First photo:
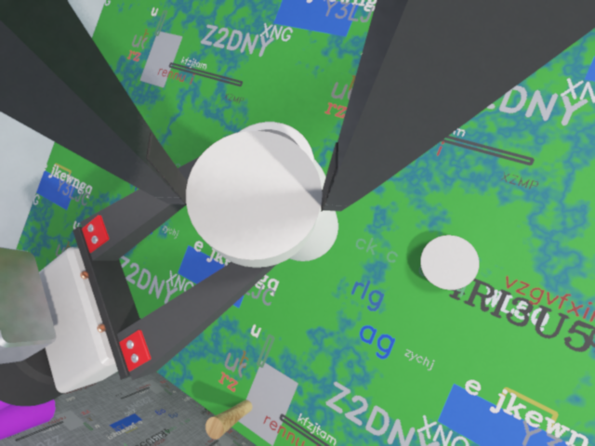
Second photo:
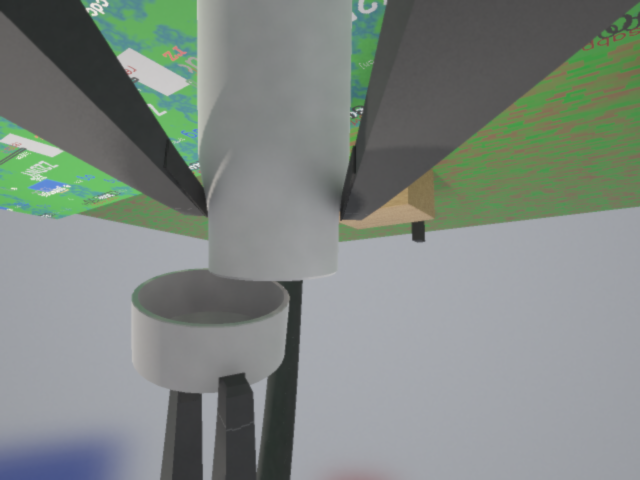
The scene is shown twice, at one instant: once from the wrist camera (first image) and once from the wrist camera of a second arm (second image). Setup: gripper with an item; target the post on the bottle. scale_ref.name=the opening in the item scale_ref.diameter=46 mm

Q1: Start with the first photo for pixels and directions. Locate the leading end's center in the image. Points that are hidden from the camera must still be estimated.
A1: [258, 208]

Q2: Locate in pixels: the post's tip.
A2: [263, 166]

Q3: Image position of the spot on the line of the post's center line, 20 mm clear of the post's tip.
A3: [251, 147]

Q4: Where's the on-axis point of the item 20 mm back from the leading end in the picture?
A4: [254, 192]

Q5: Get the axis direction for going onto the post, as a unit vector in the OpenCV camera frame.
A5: [0.17, 0.24, 0.96]

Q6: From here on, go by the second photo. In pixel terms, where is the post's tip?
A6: [274, 270]

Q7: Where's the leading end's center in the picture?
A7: [214, 292]

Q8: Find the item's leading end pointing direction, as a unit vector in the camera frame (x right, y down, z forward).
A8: [0.10, -0.96, -0.24]

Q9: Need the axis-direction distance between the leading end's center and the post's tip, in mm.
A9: 5.9 mm

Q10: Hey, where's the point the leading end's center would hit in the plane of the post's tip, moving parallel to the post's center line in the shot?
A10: [214, 274]

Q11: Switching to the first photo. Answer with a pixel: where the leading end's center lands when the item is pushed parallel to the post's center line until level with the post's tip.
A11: [262, 212]

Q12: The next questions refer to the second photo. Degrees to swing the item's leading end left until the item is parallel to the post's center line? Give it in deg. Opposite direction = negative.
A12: 3

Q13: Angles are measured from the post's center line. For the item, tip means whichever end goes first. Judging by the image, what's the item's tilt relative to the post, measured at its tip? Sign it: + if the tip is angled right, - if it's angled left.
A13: 3°

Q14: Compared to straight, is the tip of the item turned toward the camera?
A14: Yes

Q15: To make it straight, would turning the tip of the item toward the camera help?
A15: No

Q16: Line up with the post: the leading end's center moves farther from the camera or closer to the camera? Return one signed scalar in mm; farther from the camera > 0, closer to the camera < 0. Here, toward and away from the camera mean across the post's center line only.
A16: 6.6

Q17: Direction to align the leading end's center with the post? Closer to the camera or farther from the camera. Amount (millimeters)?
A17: Farther, 6.6 mm

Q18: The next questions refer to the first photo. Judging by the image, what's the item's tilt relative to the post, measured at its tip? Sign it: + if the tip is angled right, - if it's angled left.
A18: -11°

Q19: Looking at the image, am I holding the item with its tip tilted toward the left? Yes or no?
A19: Yes
